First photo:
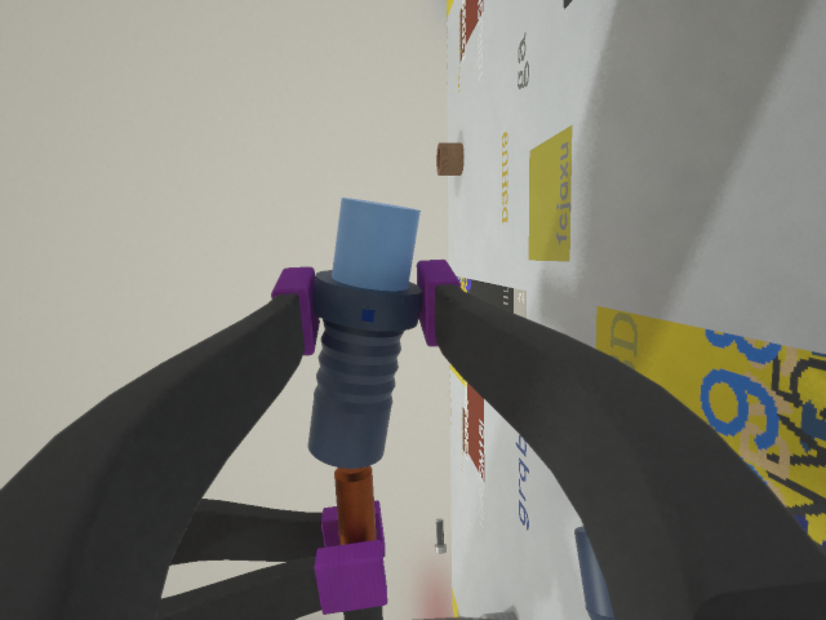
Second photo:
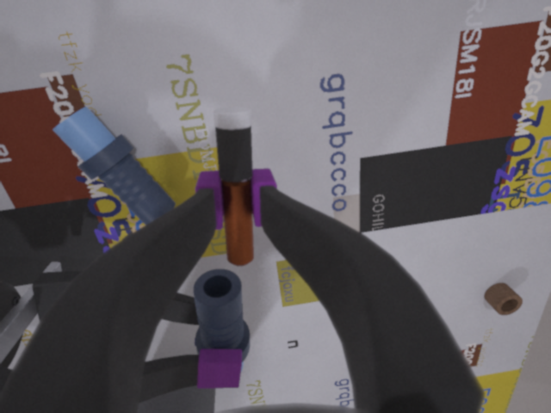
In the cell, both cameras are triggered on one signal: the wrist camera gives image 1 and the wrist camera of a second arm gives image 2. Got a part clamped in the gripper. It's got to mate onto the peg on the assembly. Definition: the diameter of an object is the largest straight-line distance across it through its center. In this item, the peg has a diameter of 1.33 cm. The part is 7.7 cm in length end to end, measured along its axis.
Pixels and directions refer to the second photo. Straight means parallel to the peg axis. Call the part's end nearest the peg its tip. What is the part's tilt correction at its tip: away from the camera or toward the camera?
The tip needs 11° away from the camera.

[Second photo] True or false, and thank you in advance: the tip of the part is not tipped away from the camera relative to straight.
True

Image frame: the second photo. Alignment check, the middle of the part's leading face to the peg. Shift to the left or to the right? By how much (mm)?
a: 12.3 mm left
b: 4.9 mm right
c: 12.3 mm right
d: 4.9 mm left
c

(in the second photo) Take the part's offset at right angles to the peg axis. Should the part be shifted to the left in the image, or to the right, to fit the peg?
It should be shifted to the right.
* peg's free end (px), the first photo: x=352, y=466
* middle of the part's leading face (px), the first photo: x=346, y=448
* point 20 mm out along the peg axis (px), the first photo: x=349, y=413
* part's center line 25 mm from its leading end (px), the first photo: x=356, y=375
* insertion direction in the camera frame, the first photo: [0.04, 0.97, 0.23]
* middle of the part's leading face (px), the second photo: x=217, y=286
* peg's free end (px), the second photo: x=240, y=260
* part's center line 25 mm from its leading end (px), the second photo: x=220, y=316
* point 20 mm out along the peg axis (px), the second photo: x=242, y=292
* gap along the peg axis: 13.9 mm
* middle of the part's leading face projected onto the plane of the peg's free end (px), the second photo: x=215, y=263
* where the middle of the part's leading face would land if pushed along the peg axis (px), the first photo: x=349, y=486

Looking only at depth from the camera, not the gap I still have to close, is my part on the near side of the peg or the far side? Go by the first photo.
It's on the near side.

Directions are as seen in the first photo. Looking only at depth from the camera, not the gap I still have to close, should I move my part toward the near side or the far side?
Toward the far side.
